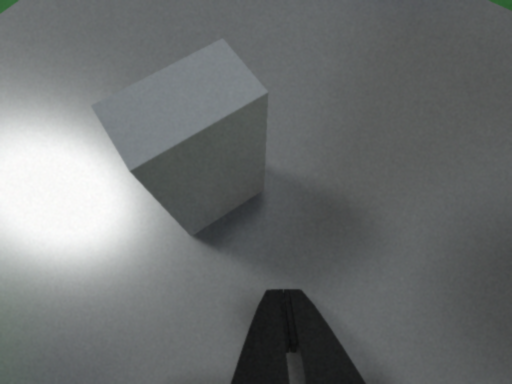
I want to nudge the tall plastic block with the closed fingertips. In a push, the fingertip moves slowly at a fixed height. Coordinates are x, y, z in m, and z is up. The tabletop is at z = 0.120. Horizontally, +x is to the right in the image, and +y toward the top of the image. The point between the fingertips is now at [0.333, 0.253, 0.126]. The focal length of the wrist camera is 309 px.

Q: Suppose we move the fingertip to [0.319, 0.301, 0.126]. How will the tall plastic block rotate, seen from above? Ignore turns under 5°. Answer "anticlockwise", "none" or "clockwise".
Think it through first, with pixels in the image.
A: The push goes from [283, 292] to [249, 183].
In the image, it goes mostly up.
The center of mass is at [203, 160]. Projected to the push's height, it's at [214, 188].
The push's line passes right of the center of mass.
Pushing up, right of the center of mass, turns it counterclockwise.
Answer: anticlockwise
